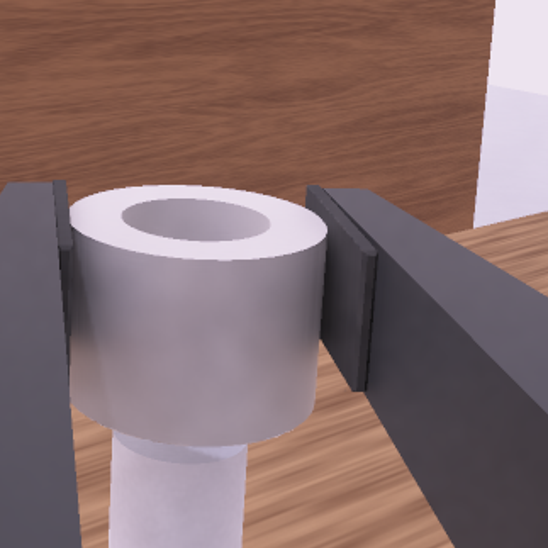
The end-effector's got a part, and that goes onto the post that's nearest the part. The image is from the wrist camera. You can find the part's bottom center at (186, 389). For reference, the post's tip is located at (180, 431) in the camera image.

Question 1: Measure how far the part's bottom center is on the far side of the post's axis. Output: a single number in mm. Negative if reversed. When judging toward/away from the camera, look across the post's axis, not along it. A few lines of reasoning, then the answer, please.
Bottom at (186, 389), post at (180, 431)
Gap along the axis ≈ 6.8 mm
Pushed straight on, it lands at (184, 447)
Its miss has a component of 15.2 px toward the camera
Scale that way ≈ 4.11 px/mm
Offset = 15.2 / 4.11 = 3.7 mm
=> -3.7
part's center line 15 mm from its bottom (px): (193, 257)
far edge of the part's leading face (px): (189, 342)
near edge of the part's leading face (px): (184, 447)
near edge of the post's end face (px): (178, 463)
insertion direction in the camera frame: [-0.02, 0.98, 0.21]
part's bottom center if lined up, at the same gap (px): (182, 375)
